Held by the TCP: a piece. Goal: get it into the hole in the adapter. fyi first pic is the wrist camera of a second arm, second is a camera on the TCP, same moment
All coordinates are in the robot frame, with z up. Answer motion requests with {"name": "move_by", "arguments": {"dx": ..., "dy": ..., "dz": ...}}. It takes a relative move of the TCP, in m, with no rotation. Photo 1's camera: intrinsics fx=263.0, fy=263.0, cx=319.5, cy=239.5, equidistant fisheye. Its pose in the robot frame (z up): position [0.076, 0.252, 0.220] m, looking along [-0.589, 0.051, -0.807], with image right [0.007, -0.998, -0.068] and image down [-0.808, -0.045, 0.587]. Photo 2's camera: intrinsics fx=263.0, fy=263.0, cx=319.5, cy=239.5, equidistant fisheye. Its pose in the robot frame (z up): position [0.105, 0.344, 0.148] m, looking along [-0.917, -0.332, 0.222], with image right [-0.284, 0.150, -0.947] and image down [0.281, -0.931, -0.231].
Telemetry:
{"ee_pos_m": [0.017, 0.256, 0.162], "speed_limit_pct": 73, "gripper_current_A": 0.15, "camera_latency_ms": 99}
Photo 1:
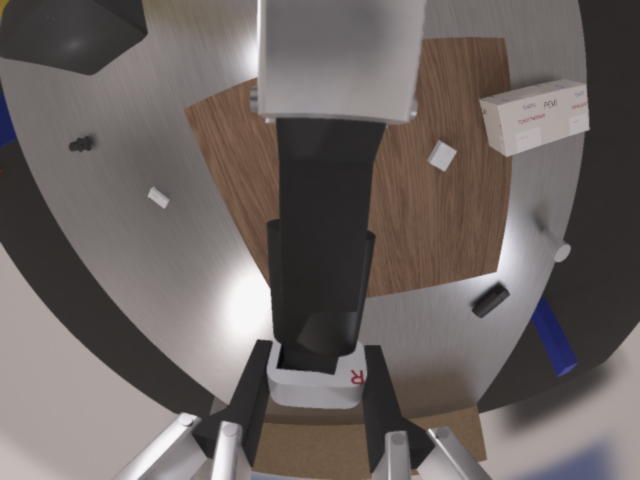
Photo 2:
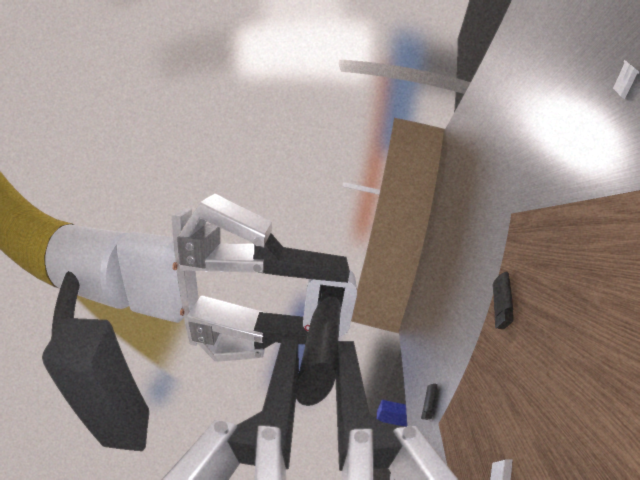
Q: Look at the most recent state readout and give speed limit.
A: 73%
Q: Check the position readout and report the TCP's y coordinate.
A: 0.256
